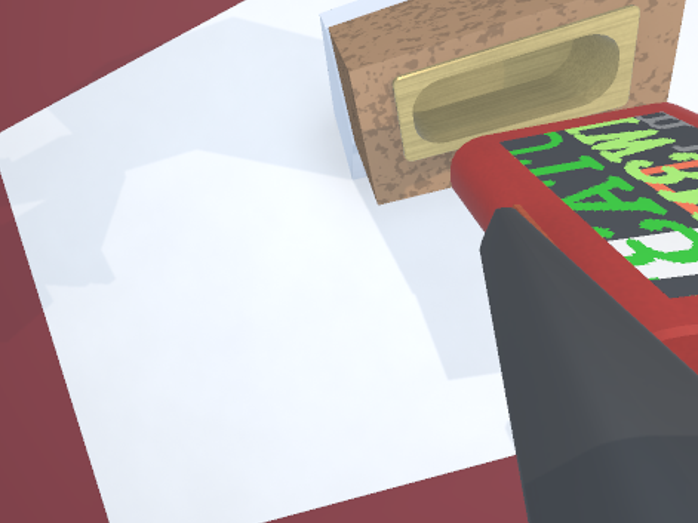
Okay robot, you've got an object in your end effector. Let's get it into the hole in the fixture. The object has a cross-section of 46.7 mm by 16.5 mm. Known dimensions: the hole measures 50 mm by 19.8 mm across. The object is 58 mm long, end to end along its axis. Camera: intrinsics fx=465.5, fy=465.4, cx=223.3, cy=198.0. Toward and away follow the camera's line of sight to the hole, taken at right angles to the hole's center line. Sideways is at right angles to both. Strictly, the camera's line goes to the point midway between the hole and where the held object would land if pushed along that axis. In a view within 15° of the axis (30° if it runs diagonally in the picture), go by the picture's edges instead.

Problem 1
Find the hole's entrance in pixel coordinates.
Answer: [511, 92]

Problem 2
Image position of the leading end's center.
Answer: [560, 153]

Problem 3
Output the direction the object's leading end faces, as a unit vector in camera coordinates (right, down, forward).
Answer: [0.07, -0.51, 0.86]

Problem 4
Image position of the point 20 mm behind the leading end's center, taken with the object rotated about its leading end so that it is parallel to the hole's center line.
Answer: [618, 206]

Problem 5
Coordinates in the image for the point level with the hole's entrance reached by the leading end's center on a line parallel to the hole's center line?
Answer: [506, 102]

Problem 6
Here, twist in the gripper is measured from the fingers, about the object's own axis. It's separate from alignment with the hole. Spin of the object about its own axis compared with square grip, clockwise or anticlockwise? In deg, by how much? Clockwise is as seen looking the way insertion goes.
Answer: 15° anticlockwise

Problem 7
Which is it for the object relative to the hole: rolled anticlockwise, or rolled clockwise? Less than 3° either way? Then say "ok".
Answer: Clockwise

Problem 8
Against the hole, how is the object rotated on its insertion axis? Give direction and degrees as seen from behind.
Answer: Clockwise 6°

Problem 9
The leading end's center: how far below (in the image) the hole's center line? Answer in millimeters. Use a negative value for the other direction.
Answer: 2.4

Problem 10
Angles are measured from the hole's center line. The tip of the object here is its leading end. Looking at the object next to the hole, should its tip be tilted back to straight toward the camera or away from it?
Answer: Its tip should be tilted back toward the camera.

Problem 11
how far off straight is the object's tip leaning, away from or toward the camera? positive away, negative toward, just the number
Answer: +4°

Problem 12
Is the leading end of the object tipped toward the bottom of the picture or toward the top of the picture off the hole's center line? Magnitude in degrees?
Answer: 4° down

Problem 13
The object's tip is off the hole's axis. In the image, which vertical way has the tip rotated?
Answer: Down
